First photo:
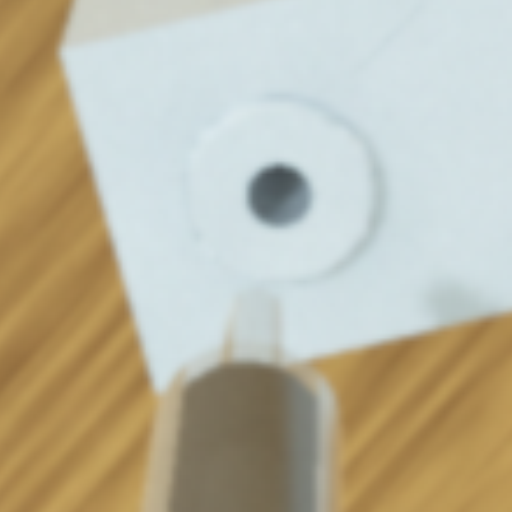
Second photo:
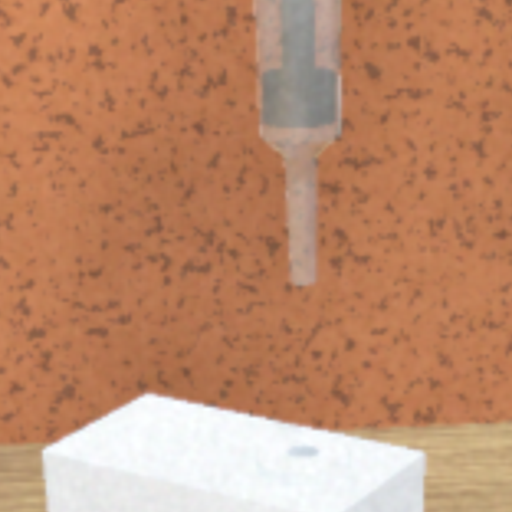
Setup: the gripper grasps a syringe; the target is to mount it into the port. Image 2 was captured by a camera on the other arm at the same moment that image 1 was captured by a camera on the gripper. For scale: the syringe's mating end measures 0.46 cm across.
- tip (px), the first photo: (255, 313)
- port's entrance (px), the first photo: (279, 196)
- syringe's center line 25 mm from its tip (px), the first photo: (245, 456)
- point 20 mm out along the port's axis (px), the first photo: (276, 288)
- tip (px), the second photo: (303, 281)
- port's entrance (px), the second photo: (303, 451)
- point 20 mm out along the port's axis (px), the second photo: (301, 323)
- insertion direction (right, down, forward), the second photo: [0.02, 0.86, 0.52]
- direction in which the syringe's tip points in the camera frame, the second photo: [0.03, 0.85, 0.53]
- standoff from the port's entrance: 26.7 mm
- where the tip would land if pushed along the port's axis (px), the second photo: (306, 455)
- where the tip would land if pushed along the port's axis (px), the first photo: (262, 187)

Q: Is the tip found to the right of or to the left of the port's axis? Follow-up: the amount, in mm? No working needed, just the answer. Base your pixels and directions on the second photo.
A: right, 0.4 mm

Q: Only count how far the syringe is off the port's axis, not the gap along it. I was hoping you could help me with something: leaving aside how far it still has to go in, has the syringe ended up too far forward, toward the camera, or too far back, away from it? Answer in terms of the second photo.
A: forward

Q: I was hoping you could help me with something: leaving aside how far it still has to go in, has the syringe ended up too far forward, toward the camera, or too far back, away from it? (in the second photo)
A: forward

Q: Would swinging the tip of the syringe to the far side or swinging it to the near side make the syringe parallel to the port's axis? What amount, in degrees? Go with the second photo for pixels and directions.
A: near side, 1°

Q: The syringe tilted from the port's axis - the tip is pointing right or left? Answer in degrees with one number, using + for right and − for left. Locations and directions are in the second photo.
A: 0

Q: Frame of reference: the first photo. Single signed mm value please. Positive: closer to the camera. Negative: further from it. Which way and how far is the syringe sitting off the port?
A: 0.6

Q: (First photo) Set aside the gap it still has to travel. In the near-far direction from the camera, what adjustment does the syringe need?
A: Move it farther from the camera.
